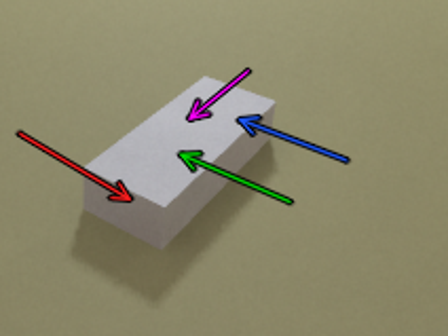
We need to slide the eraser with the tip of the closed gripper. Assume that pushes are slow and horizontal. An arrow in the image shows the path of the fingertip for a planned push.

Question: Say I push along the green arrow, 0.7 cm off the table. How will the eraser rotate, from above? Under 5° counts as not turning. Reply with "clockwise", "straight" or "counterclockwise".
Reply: clockwise
